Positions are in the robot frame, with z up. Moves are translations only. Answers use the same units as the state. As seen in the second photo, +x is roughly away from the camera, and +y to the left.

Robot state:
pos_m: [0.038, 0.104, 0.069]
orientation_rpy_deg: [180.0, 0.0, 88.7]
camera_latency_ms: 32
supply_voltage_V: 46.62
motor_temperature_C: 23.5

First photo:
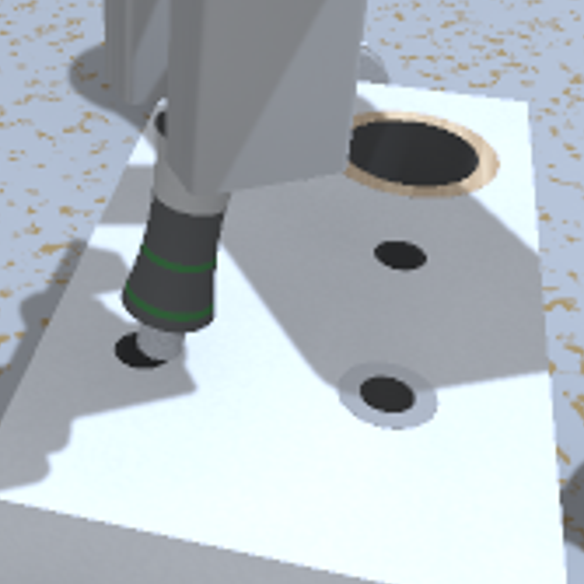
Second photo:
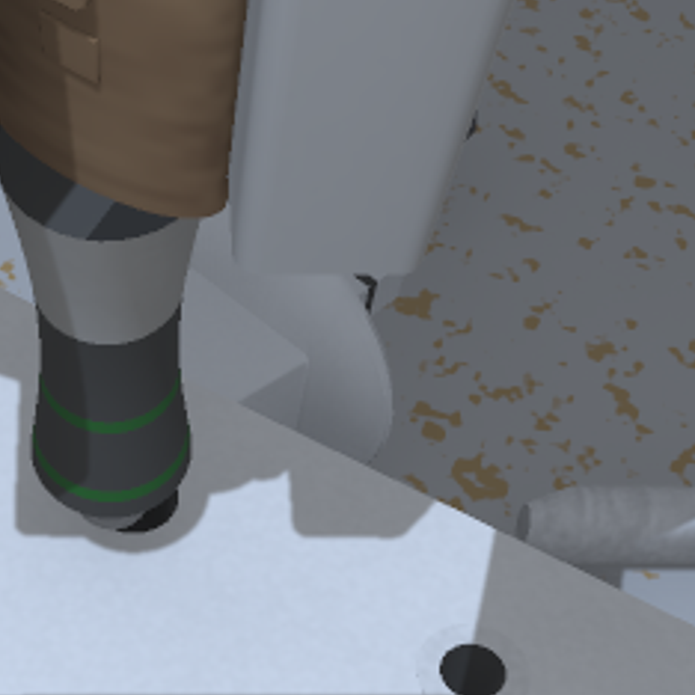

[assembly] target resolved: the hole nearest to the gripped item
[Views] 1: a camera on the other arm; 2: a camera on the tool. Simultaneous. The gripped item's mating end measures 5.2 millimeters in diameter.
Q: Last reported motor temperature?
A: 23.5 C
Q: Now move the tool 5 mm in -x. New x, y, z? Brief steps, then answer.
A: Now at [0.038, 0.104, 0.069]
Move by [-0.005, 0.000, 0.000]
x: 0.038 - 0.005 = 0.033
y: 0.104 + 0.000 = 0.104
z: 0.069 + 0.000 = 0.069
Answer: [0.033, 0.104, 0.069]
